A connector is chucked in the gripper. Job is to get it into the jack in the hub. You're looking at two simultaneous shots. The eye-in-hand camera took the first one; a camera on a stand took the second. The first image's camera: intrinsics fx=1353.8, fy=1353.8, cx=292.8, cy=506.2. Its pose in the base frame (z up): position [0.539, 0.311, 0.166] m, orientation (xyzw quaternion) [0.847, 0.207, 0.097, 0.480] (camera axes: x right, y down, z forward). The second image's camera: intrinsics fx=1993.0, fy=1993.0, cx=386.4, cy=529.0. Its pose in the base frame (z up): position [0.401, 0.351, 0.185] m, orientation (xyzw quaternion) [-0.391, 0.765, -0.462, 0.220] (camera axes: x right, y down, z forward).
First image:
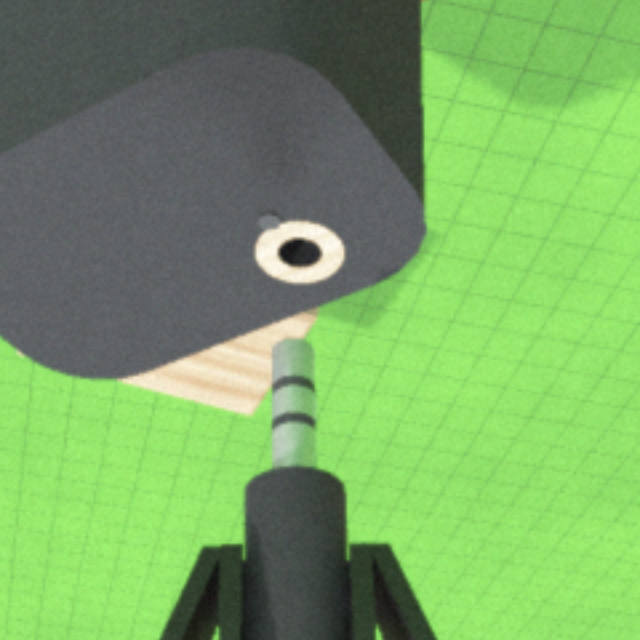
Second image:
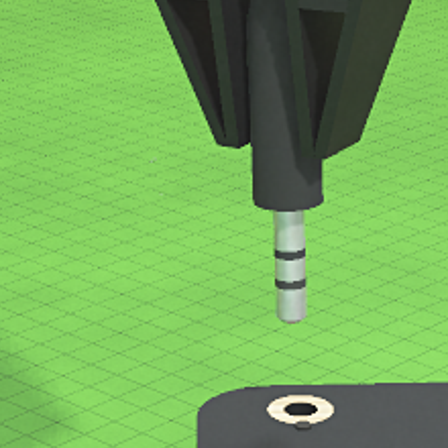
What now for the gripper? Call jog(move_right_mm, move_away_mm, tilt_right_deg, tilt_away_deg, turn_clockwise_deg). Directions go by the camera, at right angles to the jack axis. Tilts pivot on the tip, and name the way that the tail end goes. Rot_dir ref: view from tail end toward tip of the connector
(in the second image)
jog(1.1, 2.3, 2, -2, 0)
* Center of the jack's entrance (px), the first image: (299, 252)
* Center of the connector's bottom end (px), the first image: (292, 345)
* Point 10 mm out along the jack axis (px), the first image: (295, 342)
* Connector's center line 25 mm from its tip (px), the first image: (296, 622)
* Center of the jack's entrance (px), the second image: (300, 409)
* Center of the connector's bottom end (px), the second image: (291, 319)
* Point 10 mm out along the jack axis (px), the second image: (300, 331)
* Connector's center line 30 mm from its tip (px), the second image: (283, 57)
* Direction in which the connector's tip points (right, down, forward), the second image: [0.01, 0.90, 0.44]
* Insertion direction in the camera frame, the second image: [-0.02, 0.88, 0.48]
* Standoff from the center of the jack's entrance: 12.4 mm
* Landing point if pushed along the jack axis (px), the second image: (291, 417)
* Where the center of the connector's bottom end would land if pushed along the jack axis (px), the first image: (297, 233)
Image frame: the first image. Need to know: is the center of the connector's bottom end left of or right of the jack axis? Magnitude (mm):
Left, 0.3 mm
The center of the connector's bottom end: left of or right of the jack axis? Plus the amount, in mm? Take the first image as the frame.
Left, 0.3 mm
